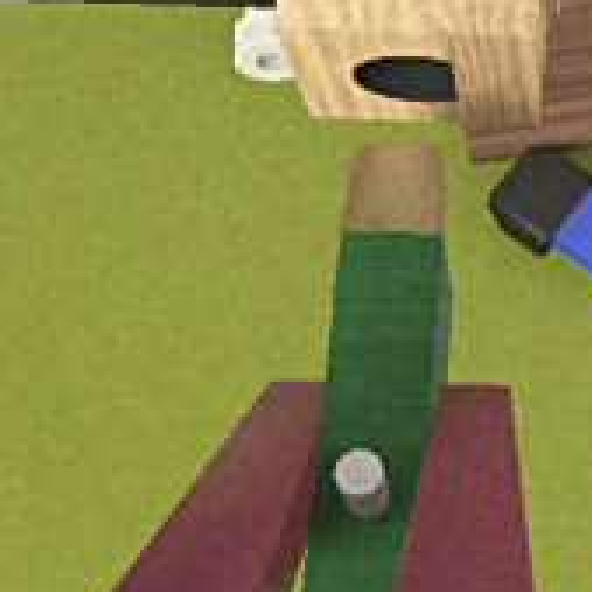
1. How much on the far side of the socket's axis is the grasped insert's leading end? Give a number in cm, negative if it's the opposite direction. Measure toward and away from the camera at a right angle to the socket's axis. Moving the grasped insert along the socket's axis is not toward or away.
-0.04
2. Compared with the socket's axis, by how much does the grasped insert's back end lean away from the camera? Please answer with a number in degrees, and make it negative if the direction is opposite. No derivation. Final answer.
-7
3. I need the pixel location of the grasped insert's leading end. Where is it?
[409, 166]
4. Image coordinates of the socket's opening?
[417, 79]
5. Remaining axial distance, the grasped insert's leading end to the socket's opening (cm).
1.00 cm
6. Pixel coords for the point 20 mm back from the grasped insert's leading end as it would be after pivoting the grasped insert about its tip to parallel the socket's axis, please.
[392, 354]
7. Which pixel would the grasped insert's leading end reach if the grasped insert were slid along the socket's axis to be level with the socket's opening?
[416, 78]
